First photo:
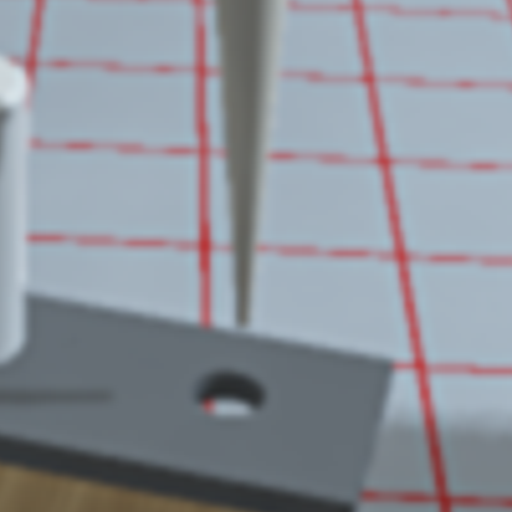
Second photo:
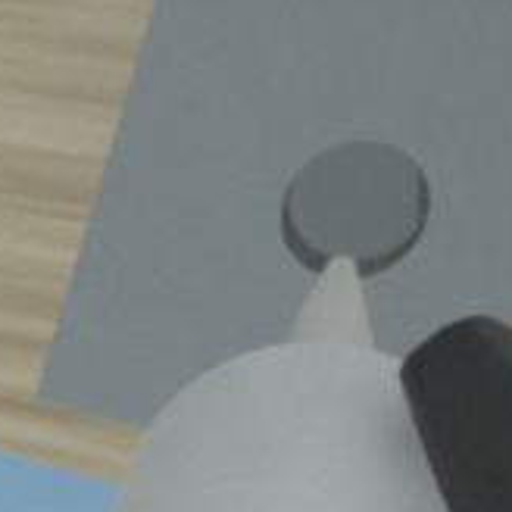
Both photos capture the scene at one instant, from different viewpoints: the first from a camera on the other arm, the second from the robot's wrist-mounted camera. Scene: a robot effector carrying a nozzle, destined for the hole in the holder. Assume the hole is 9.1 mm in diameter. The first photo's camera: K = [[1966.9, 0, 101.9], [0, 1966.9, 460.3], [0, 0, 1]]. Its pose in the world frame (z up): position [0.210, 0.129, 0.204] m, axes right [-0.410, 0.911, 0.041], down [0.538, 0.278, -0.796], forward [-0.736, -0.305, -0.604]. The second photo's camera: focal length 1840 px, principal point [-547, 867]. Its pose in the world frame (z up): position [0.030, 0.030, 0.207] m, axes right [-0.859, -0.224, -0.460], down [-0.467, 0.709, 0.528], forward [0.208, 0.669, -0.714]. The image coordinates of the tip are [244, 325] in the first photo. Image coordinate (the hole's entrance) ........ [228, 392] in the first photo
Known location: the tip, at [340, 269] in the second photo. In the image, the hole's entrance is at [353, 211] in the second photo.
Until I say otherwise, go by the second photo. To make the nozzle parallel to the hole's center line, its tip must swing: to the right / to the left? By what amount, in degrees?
2° right
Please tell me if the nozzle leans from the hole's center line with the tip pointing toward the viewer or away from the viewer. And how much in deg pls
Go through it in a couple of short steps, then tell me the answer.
Tip at [340, 269]
30 mm back along its center line: [316, 402]
If it were straight, that would be at [274, 438]
The difference has a component of 45.3 px toward the viewer
At about 19.23 px/mm, that's 45.3 / 19.23 = 2.4 mm
Its back end leans asin(2.4 / 30) = 5° that way, so its tip points away from the viewer
=> 5° away
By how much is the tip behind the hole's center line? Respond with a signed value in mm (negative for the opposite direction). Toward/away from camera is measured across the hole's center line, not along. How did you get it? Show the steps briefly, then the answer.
The second photo: tip at [340, 269], hole at [353, 211]
The first photo: tip at [244, 325], hole at [228, 392]
Let g be the gap along the axis, d the offset away from the second photo's camera, and s the offset to the right in the second photo
s ≈ 0.6 mm
In the second photo it looks 3.5 mm out along the axis: 0.26 g + 0.96 d - 0.01 s = 3.5
In the first photo it looks 8.1 mm out along the axis: 0.82 g - 0.09 d + 0.57 s = 8.1
Solving: g = 9.6 mm, d = 1.1 mm
=> 1.1
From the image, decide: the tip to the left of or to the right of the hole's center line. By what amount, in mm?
0.6 mm right
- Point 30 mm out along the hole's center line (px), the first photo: [249, 173]
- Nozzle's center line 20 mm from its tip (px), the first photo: [246, 170]
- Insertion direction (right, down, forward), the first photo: [-0.04, 0.80, 0.60]
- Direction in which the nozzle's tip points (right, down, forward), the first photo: [0.02, 0.83, 0.56]
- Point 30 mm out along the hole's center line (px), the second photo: [294, 357]
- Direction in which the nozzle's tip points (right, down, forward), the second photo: [0.42, -0.48, 0.77]
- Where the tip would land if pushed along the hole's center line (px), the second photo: [357, 227]
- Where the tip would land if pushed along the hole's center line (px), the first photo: [237, 391]
